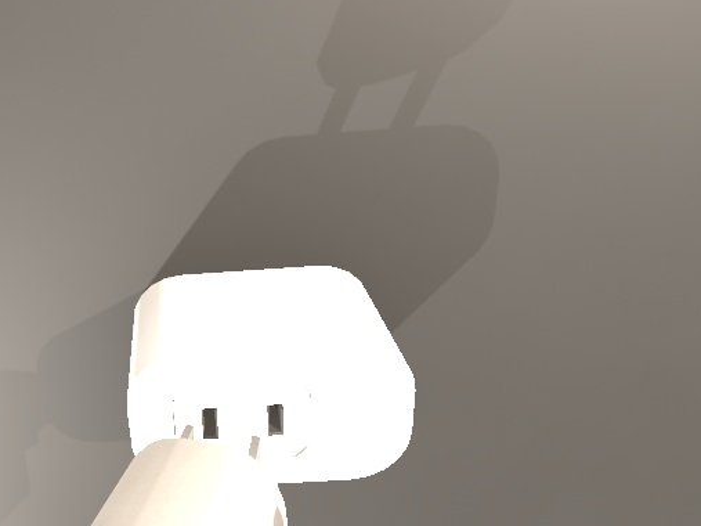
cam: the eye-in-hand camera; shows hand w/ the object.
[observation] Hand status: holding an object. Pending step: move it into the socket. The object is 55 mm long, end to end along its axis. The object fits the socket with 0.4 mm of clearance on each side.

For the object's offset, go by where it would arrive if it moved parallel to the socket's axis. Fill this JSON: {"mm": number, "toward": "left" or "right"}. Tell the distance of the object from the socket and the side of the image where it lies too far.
{"mm": 4.5, "toward": "left"}
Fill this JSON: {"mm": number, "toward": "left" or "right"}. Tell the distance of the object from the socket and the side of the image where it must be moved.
{"mm": 4.5, "toward": "right"}
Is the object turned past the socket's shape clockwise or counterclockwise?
clockwise
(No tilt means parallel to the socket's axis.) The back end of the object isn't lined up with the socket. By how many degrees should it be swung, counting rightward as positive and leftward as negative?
+11.2°
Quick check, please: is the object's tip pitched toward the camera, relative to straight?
No
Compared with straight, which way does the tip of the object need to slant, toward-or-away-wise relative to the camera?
Toward the camera
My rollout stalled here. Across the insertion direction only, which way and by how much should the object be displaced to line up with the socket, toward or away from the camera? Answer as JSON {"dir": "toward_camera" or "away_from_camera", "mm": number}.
{"dir": "toward_camera", "mm": 2.3}
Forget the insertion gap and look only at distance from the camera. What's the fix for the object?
Move it toward the camera.
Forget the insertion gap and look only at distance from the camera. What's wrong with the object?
Too far from the camera.
